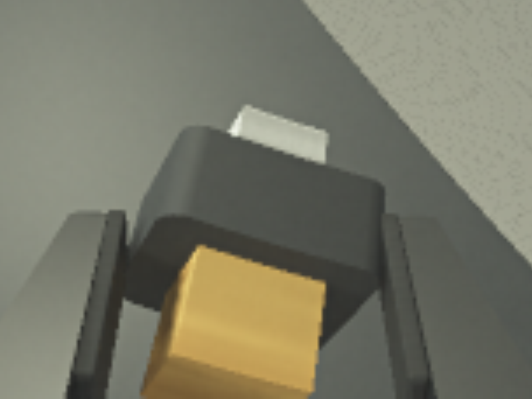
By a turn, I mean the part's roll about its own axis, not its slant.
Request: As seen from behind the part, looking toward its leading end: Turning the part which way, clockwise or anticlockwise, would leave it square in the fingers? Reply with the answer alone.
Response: Anticlockwise
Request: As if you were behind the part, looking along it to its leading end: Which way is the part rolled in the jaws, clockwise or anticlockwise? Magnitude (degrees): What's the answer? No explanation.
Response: 20° clockwise
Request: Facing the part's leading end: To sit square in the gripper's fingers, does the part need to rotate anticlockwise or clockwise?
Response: Clockwise
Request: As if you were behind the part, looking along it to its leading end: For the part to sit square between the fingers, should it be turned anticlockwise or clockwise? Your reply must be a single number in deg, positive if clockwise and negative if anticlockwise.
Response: -20
